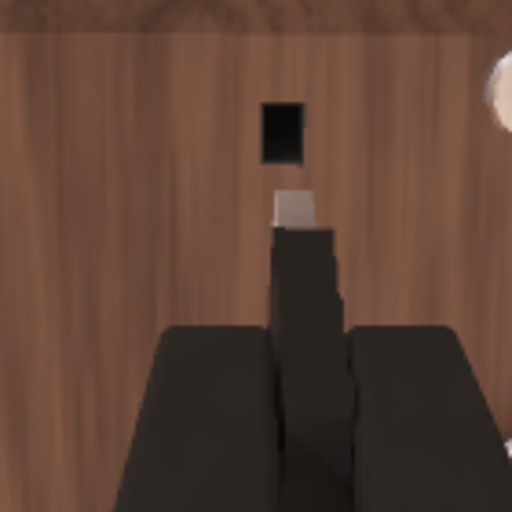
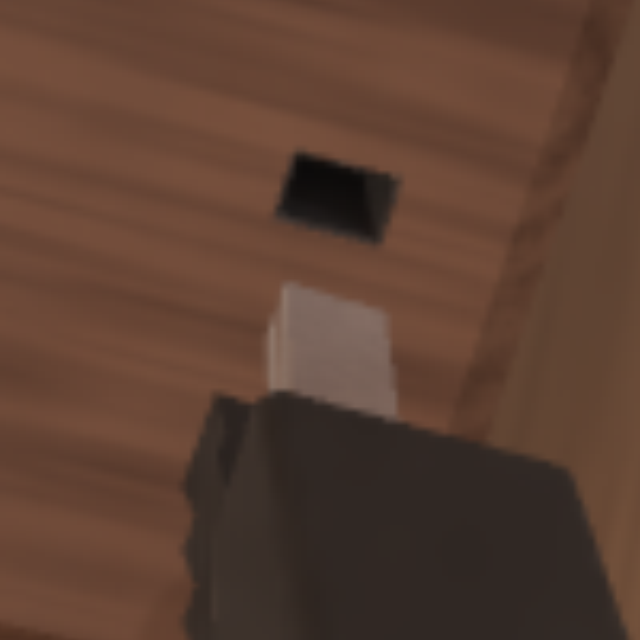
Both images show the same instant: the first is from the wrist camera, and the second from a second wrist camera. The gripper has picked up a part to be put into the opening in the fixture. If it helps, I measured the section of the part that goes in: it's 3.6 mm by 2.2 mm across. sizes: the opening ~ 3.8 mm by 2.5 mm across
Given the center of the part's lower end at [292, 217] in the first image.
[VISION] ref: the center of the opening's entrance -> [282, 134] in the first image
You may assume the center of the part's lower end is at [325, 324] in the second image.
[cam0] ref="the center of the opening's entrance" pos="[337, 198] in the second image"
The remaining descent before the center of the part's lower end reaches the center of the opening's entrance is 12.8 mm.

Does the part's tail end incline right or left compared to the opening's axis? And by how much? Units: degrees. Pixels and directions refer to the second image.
Left, 2°

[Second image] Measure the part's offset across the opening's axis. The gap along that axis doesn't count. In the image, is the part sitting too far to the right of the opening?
No

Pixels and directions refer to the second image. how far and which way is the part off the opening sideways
1.3 mm left
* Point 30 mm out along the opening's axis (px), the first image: [294, 299]
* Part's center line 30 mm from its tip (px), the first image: [310, 437]
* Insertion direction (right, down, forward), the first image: [0.00, -0.29, 0.96]
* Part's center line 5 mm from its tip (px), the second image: [329, 378]
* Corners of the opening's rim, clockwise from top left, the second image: [297, 155], [396, 181], [377, 241], [278, 215]
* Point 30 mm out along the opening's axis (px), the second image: [404, 529]
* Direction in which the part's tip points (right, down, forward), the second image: [0.00, -0.33, 0.95]
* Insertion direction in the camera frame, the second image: [-0.04, -0.33, 0.94]
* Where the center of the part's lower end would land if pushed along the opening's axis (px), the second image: [302, 197]
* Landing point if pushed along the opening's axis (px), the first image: [286, 153]

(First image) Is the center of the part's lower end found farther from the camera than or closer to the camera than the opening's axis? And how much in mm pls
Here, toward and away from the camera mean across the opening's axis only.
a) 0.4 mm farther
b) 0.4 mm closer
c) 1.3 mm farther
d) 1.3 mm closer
c

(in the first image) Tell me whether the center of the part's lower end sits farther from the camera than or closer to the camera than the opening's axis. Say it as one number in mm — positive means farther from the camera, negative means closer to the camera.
1.3
